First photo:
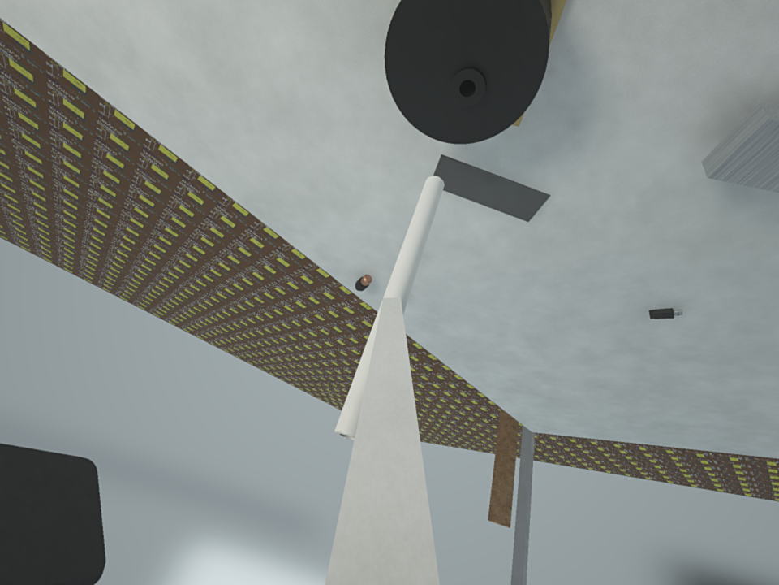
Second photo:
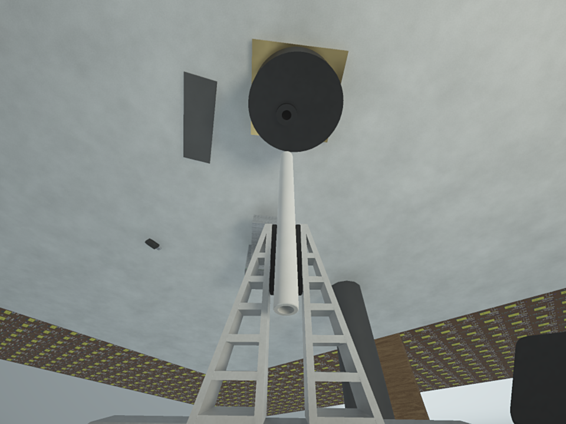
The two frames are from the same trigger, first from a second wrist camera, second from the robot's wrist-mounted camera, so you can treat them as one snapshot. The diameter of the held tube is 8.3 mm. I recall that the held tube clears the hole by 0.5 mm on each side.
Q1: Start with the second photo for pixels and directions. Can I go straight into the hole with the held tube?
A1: Yes. It's lined up and straight, so slide it straight in.

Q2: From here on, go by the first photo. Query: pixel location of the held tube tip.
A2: [434, 184]

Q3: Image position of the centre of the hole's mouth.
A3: [467, 88]

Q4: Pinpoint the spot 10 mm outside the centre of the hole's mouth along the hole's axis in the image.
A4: [464, 97]

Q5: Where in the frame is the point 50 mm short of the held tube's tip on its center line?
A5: [404, 272]

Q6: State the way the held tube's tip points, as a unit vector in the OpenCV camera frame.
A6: [0.29, -0.81, 0.51]

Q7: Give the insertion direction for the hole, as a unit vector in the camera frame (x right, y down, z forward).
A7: [0.29, -0.81, 0.51]

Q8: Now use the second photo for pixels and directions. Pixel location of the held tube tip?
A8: [286, 156]

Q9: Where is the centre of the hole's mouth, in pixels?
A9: [286, 115]

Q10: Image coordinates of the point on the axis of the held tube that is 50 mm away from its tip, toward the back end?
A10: [286, 202]

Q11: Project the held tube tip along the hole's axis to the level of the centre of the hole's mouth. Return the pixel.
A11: [286, 115]

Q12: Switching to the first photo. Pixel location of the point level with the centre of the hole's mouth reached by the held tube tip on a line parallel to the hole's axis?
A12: [467, 88]

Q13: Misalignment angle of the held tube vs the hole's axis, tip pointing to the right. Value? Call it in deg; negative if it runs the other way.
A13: 0

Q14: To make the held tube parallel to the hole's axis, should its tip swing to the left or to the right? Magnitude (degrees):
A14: 0°
